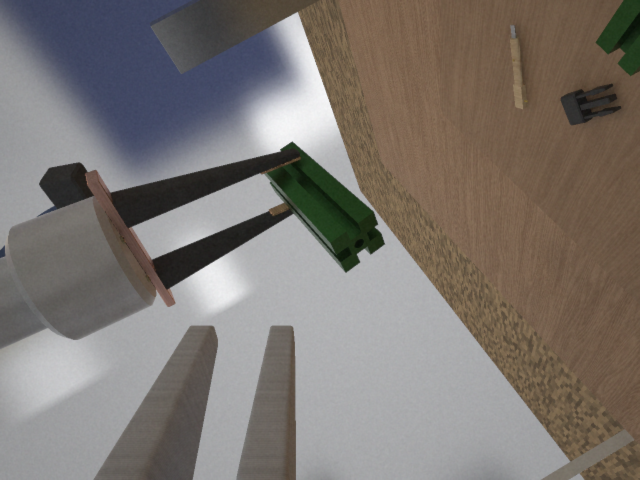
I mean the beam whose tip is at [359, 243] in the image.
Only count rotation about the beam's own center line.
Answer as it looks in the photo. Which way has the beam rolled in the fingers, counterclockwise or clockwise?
Counterclockwise
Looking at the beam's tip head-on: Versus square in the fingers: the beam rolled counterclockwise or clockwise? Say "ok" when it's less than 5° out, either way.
Counterclockwise
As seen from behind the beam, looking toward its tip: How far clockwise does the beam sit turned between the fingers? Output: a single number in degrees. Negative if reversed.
13
